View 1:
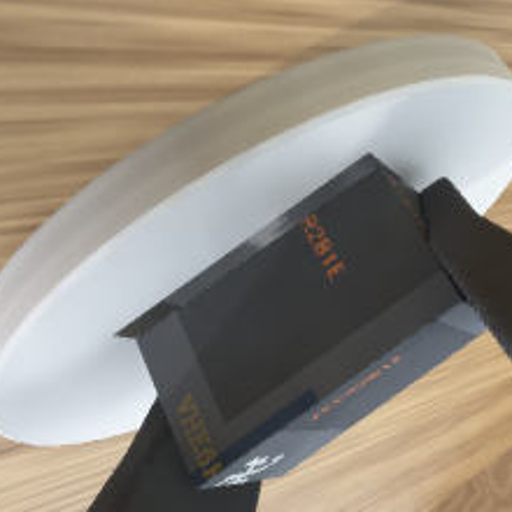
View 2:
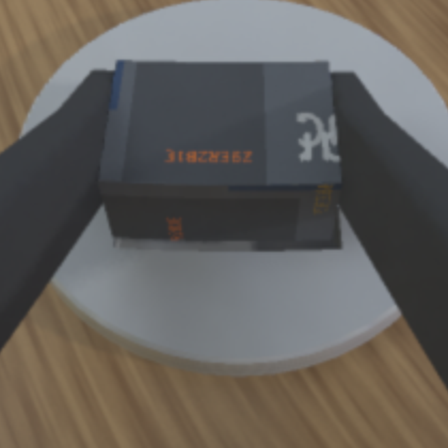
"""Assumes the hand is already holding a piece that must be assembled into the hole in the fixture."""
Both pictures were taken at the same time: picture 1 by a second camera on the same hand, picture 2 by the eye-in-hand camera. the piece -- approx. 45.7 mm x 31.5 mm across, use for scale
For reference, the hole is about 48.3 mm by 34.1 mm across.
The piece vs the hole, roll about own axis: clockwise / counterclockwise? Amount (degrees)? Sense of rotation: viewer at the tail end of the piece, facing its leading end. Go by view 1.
0°
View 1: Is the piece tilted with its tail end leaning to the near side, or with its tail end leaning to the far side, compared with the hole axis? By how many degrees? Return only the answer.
0°
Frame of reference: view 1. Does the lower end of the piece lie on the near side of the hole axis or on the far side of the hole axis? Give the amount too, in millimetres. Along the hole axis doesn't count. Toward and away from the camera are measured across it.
Near side, 0.2 mm
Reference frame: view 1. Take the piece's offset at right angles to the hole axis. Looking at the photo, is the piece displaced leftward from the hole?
No
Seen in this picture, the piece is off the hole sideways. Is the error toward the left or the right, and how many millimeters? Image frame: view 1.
Toward the right, 1.2 mm
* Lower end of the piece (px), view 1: [294, 265]
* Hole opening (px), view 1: [282, 259]
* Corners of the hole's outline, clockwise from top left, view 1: [112, 335], [369, 151], [424, 196], [210, 349]
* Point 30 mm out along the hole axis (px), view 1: [371, 431]
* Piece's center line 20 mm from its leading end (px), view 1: [352, 377]
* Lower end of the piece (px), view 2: [222, 180]
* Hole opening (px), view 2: [228, 185]
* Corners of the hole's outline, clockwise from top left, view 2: [128, 124], [330, 124], [342, 249], [112, 247]
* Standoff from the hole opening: 2.0 mm
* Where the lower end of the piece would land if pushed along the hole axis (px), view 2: [222, 185]
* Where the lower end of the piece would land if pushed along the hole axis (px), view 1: [288, 255]
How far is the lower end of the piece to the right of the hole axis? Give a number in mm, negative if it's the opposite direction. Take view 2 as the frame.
-1.3
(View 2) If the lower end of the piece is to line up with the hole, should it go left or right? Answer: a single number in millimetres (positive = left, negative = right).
-1.3
